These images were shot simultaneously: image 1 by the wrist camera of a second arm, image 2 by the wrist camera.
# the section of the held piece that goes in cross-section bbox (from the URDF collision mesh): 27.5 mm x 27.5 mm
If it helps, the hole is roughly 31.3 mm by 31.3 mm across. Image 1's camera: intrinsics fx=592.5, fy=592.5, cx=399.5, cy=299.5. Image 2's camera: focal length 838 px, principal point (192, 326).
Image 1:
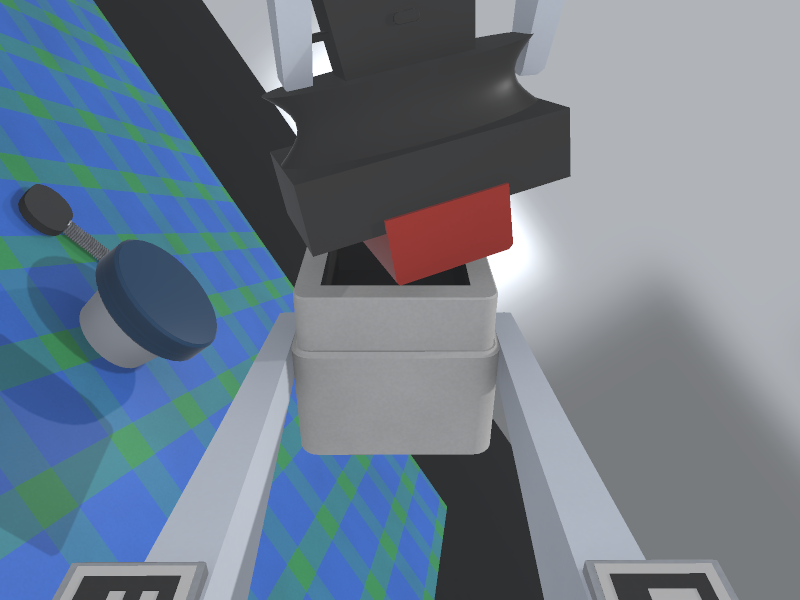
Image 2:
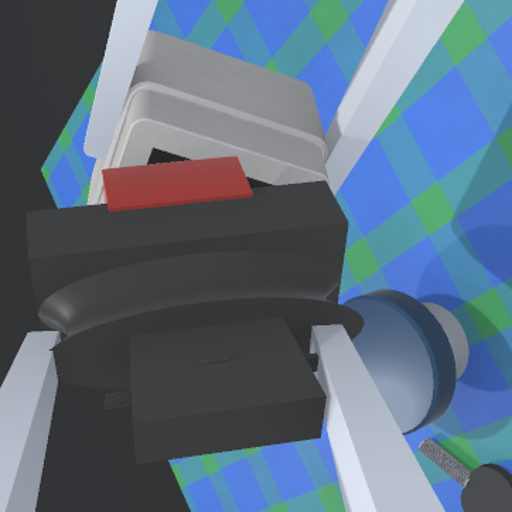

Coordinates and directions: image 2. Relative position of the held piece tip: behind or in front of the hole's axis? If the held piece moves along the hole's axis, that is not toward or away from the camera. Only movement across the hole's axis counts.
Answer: In front

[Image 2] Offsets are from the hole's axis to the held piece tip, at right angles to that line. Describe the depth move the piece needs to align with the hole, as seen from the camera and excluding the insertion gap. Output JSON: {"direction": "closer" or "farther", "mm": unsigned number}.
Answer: {"direction": "farther", "mm": 7.1}

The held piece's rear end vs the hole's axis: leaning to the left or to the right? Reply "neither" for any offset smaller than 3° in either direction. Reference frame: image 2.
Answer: Right

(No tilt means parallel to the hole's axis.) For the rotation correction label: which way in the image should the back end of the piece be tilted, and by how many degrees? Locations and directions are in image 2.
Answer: Left, 10°

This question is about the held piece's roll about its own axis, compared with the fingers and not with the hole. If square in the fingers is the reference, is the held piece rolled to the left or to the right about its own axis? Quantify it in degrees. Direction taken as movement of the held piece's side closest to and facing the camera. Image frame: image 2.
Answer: 0°

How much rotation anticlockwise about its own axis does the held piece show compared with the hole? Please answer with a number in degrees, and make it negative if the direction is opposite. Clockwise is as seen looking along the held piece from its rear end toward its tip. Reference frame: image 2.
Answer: 20

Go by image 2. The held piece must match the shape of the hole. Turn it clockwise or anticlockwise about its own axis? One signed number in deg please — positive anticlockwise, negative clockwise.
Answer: -20

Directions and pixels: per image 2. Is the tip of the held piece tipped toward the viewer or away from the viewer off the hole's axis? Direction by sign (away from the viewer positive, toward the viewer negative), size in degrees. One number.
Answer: -1

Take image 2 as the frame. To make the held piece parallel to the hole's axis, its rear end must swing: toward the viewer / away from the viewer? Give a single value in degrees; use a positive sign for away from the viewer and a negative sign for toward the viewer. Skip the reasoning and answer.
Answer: -1
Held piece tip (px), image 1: (431, 244)
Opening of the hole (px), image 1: (395, 253)
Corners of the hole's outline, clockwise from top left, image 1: (336, 228), (454, 228), (466, 283), (324, 283)
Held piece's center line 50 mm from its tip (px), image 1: (396, 10)
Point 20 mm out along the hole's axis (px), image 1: (395, 173)
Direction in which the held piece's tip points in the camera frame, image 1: [0.16, 0.84, 0.52]
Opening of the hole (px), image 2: (201, 232)
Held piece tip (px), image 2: (171, 216)
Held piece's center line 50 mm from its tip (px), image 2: (216, 381)
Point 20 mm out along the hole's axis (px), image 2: (202, 287)
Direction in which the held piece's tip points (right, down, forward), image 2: [-0.17, -0.65, 0.74]
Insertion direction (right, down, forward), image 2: [-0.01, -0.65, 0.76]
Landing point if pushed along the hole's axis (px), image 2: (171, 205)
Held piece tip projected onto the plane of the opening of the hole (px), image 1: (431, 261)

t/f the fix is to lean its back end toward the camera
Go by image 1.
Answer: false

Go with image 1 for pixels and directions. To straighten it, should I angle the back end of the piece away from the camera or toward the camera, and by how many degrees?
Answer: Away from the camera, 2 degrees
